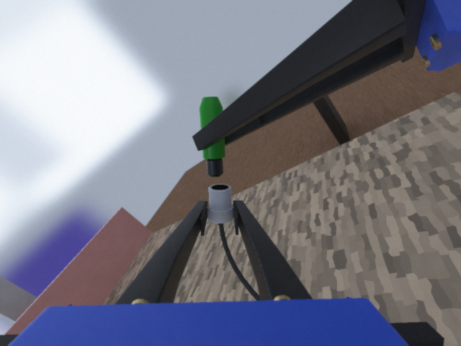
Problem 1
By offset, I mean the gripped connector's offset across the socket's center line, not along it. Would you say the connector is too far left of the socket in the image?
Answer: Yes
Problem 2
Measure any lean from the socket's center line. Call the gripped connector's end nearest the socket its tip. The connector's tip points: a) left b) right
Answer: b
